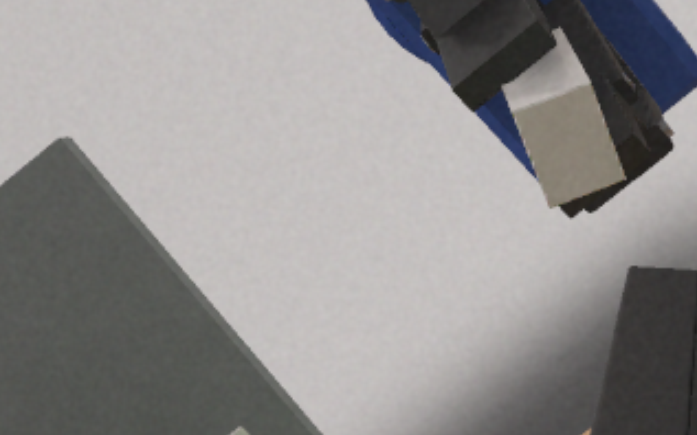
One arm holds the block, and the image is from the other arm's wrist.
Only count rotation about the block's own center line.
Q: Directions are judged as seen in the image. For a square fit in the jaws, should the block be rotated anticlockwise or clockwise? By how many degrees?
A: Anticlockwise, 19°
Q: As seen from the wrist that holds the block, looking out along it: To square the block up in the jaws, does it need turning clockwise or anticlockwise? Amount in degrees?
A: Clockwise, 19°
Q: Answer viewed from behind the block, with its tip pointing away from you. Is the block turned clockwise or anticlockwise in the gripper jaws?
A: Anticlockwise
